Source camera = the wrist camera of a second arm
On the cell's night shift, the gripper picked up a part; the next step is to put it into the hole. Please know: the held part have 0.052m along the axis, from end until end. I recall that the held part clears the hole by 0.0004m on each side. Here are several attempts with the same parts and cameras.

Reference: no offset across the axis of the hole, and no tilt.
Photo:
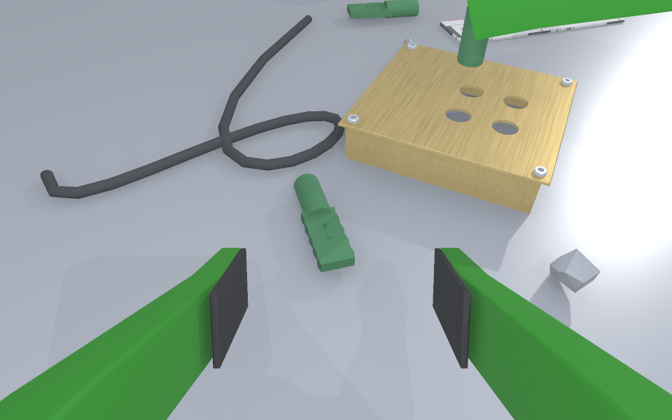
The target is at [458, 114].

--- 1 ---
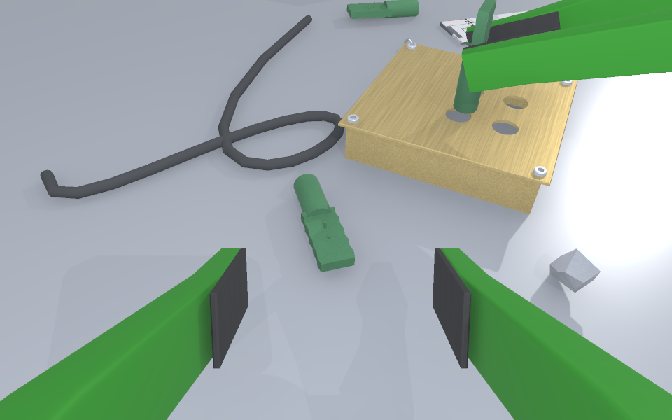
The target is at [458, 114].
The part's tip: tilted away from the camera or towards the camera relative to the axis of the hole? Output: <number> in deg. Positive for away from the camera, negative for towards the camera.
1
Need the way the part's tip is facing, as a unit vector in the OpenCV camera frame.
[-0.03, 0.72, 0.70]

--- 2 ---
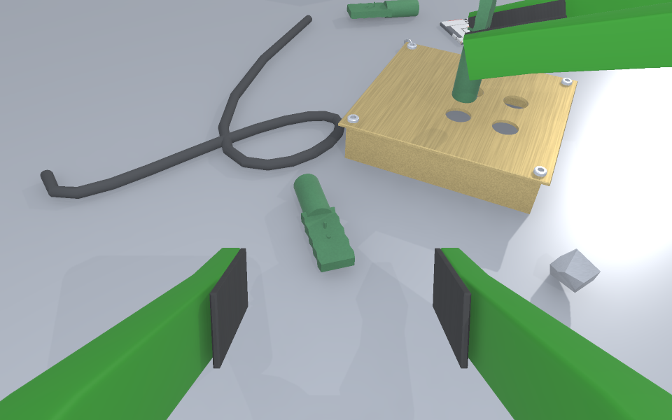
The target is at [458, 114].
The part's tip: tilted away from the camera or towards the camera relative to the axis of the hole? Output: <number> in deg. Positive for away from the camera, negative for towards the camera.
0
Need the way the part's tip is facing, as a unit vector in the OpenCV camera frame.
[-0.06, 0.72, 0.69]

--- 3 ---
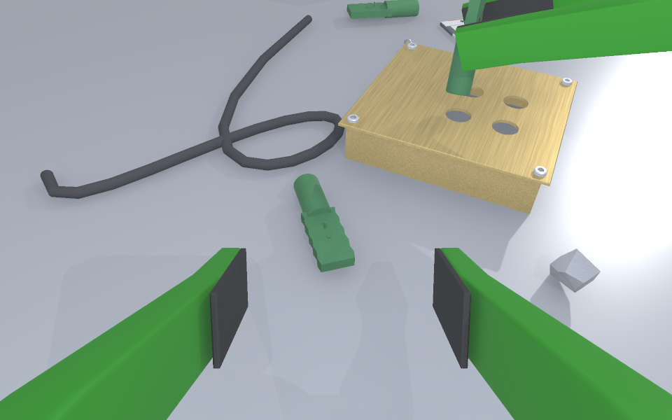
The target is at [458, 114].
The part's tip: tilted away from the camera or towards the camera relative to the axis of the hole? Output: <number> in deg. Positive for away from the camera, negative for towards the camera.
-21
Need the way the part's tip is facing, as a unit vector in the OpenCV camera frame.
[-0.13, 0.91, 0.39]

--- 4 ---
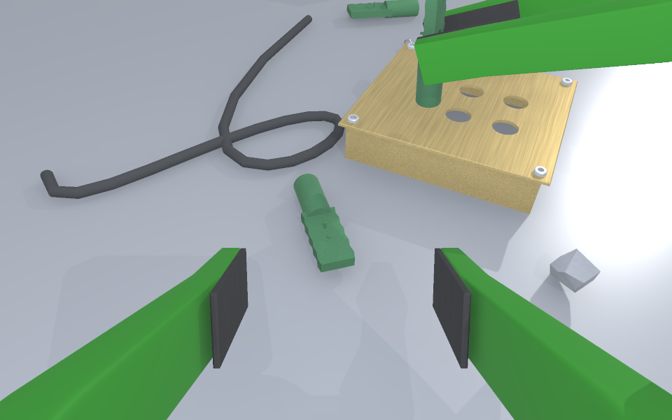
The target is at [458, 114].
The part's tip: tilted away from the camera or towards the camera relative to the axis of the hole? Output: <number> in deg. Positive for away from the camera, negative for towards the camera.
1
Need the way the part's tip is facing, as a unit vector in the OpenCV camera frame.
[0.04, 0.73, 0.68]
